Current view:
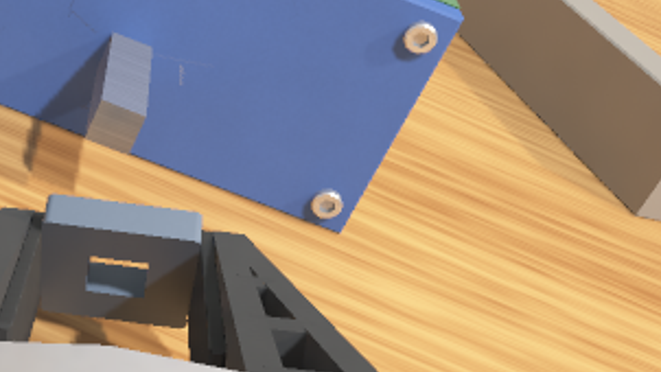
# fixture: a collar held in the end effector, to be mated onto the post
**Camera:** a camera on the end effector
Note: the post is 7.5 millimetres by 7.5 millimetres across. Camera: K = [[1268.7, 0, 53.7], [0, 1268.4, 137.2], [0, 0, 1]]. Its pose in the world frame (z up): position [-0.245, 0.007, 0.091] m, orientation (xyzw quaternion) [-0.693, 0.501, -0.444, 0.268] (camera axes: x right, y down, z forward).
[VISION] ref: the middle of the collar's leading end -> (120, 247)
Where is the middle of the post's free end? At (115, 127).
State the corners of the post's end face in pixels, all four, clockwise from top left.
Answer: (101, 99), (146, 116), (128, 155), (84, 138)
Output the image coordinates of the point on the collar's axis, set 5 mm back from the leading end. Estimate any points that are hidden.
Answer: (116, 277)
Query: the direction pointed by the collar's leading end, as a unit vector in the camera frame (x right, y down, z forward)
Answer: [0.14, -0.74, 0.65]
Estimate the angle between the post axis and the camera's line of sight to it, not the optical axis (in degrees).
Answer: 27°
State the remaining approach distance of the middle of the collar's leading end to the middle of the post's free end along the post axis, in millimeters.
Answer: 31 mm
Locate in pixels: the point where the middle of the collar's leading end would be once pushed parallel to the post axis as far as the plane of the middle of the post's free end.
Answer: (132, 143)
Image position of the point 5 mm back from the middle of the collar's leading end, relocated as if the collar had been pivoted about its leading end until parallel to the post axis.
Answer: (118, 267)
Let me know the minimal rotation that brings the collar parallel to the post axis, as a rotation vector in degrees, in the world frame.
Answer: [0, 21, -5]
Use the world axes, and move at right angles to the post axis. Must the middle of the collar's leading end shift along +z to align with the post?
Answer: Yes
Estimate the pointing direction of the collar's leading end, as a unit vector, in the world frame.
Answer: [0.93, 0.08, 0.35]
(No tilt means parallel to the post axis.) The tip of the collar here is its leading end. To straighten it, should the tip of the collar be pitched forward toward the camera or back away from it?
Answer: The tip should be pitched back away from the camera.
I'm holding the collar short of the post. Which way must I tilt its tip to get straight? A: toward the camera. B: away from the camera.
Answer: B
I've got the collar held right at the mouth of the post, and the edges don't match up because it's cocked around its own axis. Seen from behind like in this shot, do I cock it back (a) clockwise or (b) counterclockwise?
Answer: a
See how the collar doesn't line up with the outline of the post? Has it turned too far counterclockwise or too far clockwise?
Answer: counterclockwise
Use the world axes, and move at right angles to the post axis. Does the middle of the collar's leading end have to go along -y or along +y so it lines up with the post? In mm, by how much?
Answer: +y, 3 mm
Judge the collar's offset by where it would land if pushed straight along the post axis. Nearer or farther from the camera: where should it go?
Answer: nearer
